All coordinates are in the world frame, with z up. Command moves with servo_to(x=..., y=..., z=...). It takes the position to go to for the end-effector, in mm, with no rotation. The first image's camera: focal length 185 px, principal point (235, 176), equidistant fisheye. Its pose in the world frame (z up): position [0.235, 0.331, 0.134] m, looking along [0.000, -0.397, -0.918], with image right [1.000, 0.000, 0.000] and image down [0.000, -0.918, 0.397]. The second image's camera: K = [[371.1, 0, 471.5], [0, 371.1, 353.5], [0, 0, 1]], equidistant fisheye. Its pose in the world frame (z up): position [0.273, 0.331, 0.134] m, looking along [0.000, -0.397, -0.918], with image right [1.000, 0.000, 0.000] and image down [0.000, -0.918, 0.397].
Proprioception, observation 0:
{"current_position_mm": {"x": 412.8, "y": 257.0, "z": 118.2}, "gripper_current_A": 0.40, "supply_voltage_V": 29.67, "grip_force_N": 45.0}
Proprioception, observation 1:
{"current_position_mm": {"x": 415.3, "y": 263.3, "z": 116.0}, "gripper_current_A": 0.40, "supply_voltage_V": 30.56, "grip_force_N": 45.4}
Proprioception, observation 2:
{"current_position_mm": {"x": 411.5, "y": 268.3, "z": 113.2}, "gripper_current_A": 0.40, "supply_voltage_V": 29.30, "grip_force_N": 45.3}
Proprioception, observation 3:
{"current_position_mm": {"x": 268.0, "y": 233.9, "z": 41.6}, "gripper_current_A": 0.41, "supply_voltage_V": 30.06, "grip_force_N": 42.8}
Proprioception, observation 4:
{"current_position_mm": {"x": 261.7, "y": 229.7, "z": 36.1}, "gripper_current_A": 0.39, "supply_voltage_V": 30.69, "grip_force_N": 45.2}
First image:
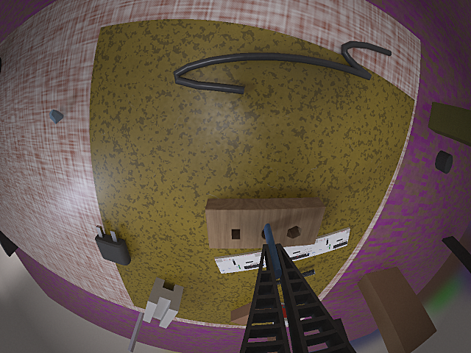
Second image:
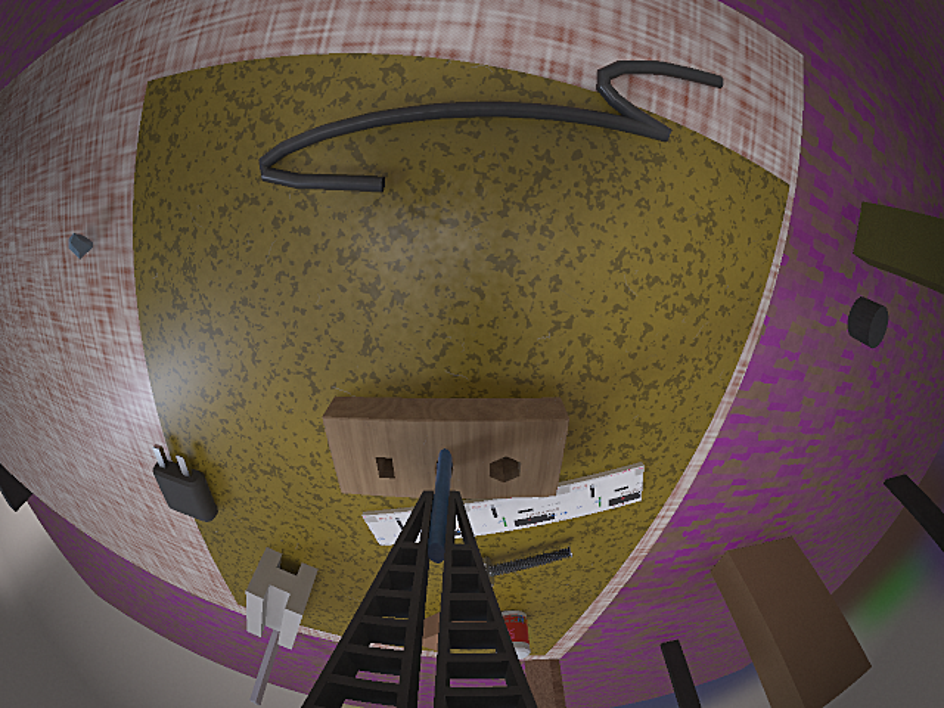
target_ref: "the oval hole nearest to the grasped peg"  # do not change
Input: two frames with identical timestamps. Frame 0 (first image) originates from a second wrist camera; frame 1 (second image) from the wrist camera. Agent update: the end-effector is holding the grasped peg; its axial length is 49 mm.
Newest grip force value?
45.2 N
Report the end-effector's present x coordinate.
261.7
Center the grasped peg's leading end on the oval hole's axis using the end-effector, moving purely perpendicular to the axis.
servo_to(x=261.1, y=223.5, z=36.1)
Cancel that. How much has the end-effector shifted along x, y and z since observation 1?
{"x": -153.6, "y": -33.6, "z": -79.9}
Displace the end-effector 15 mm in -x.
servo_to(x=246.7, y=229.7, z=36.1)
